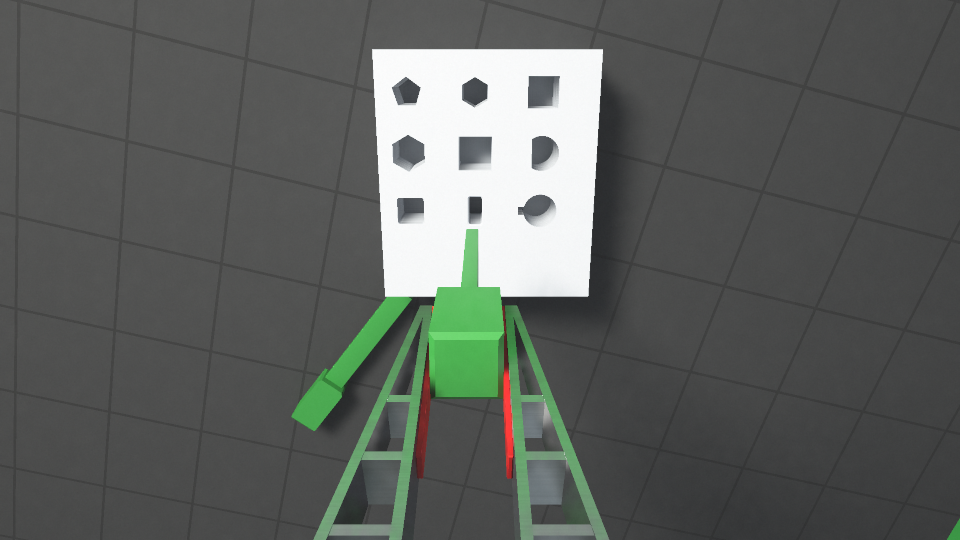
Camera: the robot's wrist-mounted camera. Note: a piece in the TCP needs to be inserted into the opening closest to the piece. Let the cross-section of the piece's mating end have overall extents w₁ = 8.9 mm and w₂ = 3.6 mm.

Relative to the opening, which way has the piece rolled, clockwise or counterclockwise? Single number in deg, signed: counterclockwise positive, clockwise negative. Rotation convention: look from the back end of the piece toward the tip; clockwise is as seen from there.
0
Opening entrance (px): (475, 211)
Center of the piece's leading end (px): (472, 244)
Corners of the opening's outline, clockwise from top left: (468, 197), (482, 197), (481, 224), (468, 224)
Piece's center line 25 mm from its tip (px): (471, 270)
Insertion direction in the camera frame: [0.00, -0.31, 0.95]
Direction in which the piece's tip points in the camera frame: [0.00, -0.31, 0.95]
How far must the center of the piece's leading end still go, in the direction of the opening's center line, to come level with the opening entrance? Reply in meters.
Can't tell exactly when looking along the axis: roughly 0.030 to 0.052 m. A look from the side would help.
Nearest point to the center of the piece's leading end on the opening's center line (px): (474, 244)
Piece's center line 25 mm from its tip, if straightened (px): (471, 270)
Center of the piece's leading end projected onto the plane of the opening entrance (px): (473, 210)
